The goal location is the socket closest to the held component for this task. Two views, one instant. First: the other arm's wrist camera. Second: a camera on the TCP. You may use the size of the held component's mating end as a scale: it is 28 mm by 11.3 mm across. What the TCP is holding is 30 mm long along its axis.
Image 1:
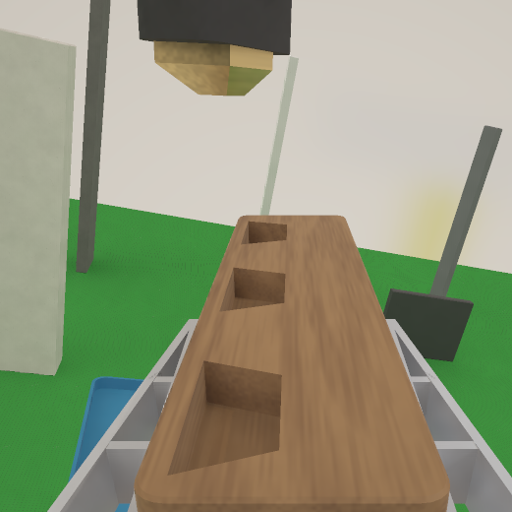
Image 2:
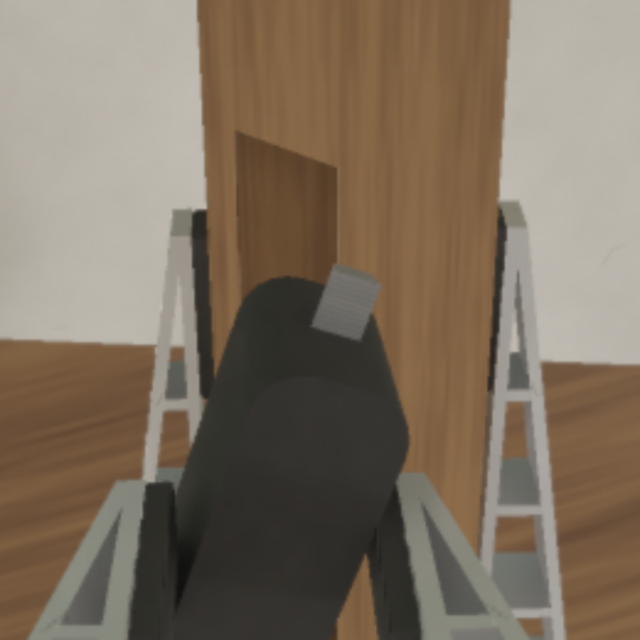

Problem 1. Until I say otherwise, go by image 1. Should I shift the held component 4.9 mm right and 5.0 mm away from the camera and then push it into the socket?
No. Swing the held component's tail end 2 degrees left, pivoting on its leading end. Turn it 20 degrees counterclockwise, as seen from its tail end. Then make that move, and guide it straight in.
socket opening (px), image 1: (256,287)
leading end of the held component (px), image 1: (224,95)
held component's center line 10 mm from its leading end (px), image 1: (223,33)
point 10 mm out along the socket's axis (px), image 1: (254,242)
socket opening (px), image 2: (289,249)
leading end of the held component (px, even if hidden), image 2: (255,427)
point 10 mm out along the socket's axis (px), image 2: (291,278)
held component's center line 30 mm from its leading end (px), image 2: (270,581)
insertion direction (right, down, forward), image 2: [-0.01, -0.53, 0.85]
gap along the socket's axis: 38.7 mm
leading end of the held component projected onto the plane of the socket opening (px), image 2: (254,291)
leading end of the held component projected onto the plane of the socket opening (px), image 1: (233,295)

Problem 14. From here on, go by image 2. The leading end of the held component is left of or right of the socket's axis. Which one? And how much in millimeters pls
left, 4.6 mm

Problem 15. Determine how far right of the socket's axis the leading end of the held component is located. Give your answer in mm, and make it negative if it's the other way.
-4.6
